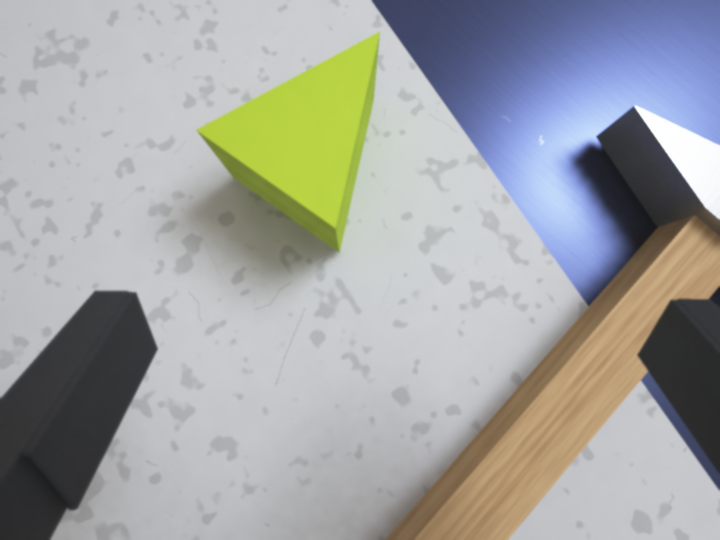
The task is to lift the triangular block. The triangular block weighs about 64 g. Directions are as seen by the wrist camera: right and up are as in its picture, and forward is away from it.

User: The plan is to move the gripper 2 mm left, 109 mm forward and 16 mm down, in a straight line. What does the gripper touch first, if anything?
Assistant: The hammer

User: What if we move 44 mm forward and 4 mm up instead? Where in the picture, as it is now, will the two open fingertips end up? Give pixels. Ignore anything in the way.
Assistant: [220, 292] and [554, 296]
